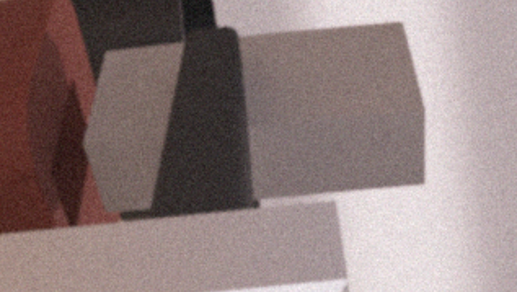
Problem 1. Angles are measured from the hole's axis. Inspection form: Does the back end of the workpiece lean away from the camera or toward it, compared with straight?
The back end leans 2° toward the camera.
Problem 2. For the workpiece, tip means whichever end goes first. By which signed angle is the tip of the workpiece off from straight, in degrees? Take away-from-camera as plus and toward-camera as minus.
+2°
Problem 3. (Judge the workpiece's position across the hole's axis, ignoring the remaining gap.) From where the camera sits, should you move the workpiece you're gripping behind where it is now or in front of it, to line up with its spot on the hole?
Behind
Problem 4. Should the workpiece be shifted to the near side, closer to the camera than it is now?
No
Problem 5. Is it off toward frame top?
Yes
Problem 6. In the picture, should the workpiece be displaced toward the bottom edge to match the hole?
Yes
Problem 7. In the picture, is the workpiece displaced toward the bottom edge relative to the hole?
No
